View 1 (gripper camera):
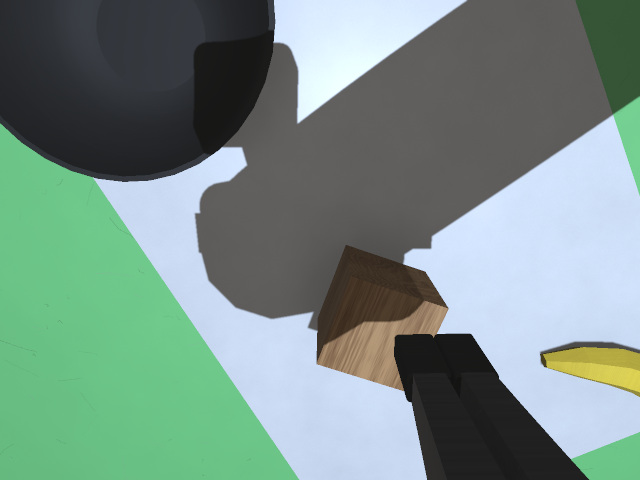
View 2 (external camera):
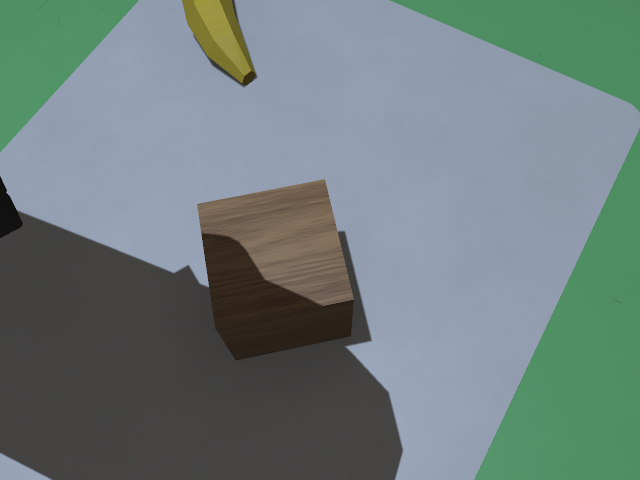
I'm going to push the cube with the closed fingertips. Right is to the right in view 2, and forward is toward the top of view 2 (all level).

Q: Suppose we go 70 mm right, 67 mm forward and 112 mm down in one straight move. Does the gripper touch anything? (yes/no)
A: no
